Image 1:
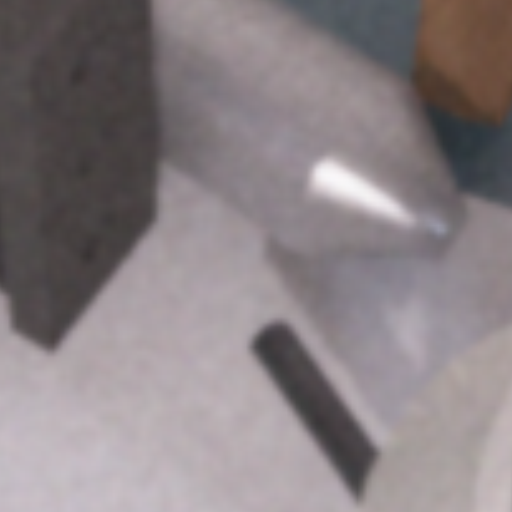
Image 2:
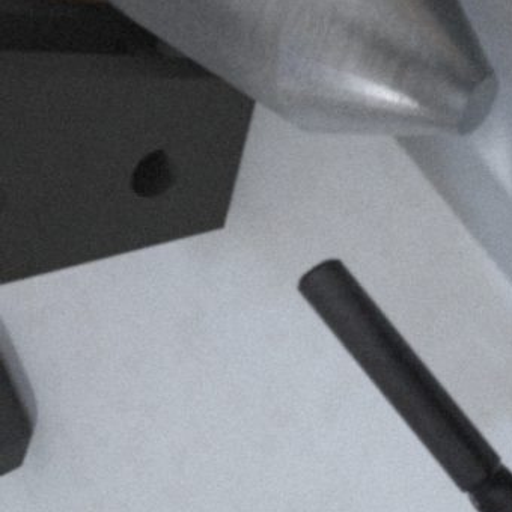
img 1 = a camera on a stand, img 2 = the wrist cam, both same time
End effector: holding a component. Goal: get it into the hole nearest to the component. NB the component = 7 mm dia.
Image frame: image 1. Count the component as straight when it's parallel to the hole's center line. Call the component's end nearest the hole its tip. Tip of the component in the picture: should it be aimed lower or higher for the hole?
lower
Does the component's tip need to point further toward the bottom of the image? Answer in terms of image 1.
Yes
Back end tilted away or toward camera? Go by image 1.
toward
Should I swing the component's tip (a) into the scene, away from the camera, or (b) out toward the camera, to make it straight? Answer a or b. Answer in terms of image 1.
b
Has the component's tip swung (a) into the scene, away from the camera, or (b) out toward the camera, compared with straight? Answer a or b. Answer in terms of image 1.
a
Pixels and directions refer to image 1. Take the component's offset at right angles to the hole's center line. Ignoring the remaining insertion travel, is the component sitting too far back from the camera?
No.
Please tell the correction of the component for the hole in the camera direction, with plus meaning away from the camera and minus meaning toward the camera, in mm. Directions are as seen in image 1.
+1.0 mm
